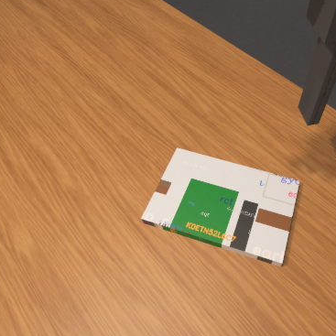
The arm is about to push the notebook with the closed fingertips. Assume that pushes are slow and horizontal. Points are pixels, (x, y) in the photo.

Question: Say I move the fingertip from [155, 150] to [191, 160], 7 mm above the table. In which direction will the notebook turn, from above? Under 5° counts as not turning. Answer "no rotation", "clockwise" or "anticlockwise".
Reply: clockwise
